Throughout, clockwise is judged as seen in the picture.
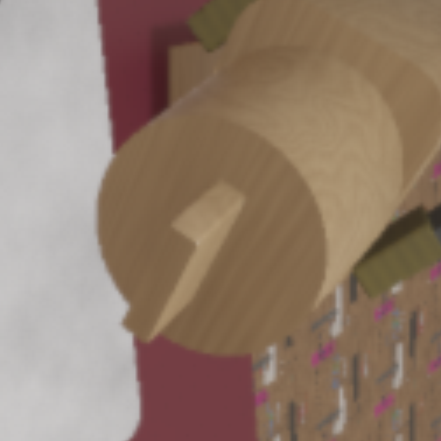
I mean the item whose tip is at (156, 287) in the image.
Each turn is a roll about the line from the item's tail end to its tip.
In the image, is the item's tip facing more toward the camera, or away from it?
Toward
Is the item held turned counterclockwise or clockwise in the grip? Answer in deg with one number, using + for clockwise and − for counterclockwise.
-26.3
